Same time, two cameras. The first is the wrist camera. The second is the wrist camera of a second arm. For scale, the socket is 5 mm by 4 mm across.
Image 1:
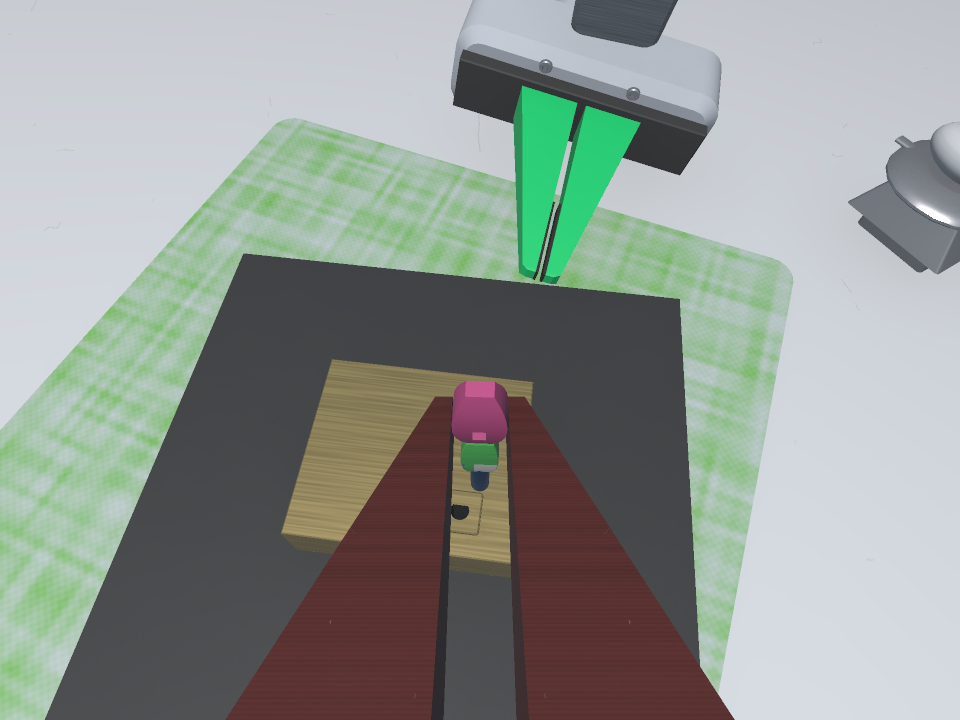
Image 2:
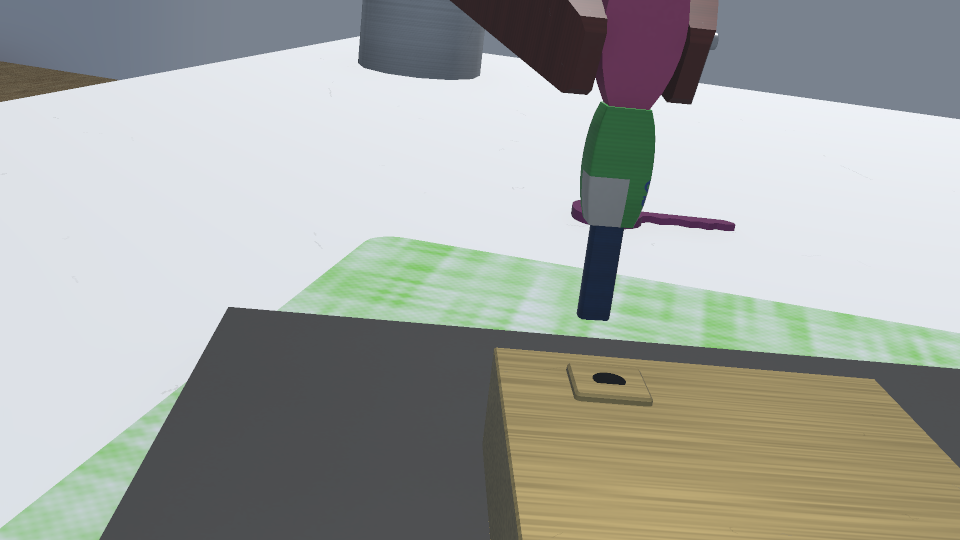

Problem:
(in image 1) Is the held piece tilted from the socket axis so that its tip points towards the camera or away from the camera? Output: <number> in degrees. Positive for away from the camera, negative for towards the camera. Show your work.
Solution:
Tip at (479, 482)
50 mm back along its center line: (480, 390)
If it were straight, that would be at (482, 389)
The difference has a component of 1.4 px towards the camera
At about 4.92 px/mm, that's 1.4 / 4.92 = 0.3 mm
Its top leans asin(0.3 / 50) = 0° that way
=> 0
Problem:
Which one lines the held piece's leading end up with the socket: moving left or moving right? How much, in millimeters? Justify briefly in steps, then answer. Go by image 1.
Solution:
Tip at (479, 482), socket at (459, 510)
Gap along the axis ≈ 11.2 mm
Pushed straight in, it lands at (479, 496)
Its miss has a component of 19.9 px right
Scale that way ≈ 3.77 px/mm
Offset = 19.9 / 3.77 = 5.3 mm
=> 5.3 mm left
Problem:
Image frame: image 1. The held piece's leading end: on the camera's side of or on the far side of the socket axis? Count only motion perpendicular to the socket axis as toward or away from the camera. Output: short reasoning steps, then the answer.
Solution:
Image 1: tip at (479, 482), socket at (459, 510)
Image 2: tip at (592, 316), socket at (609, 379)
Let g be the gap along the axis, d the offset away from image 1's camera, and s the offset to the right in image 1
s ≈ 5.3 mm
In image 1 it looks 6.4 mm out along the axis: 0.29 g + 0.96 d - 0.05 s = 6.4
In image 2 it looks 8.1 mm out along the axis: 0.92 g - 0.37 d - 0.15 s = 8.1
Solving: g = 11.1 mm, d = 3.6 mm
=> far side
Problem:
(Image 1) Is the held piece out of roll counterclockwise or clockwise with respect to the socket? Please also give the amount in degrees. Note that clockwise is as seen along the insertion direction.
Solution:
5° counterclockwise
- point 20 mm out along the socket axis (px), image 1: (458, 485)
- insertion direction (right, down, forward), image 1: [-0.01, 0.51, 0.86]
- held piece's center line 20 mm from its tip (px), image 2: (615, 176)
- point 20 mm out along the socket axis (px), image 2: (630, 250)
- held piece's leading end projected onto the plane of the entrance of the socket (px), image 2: (581, 390)
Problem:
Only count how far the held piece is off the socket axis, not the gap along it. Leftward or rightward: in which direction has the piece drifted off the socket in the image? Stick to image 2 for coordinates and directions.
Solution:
Leftward
